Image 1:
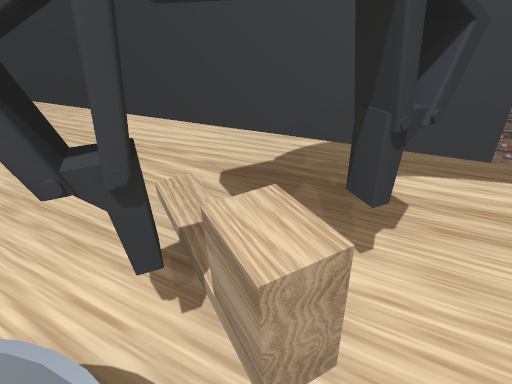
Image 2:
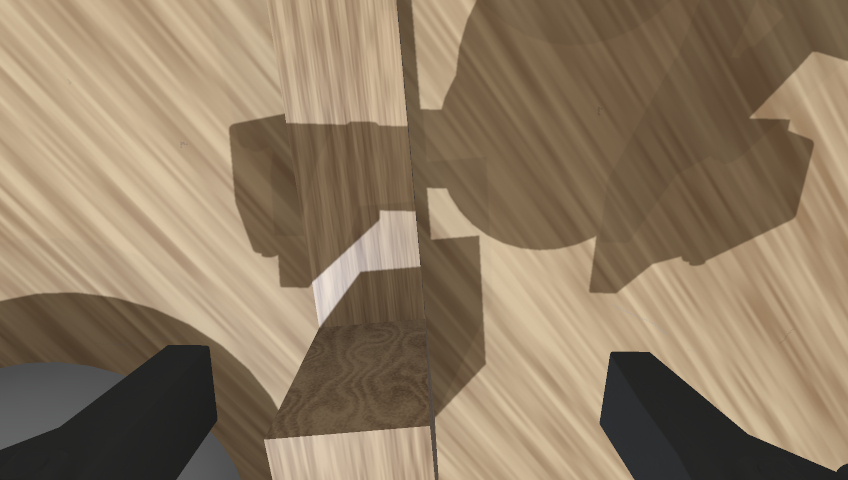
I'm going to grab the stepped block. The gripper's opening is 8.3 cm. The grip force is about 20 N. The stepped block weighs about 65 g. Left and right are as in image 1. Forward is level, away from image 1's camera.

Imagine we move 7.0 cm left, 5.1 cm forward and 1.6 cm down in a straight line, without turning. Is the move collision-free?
Yes.
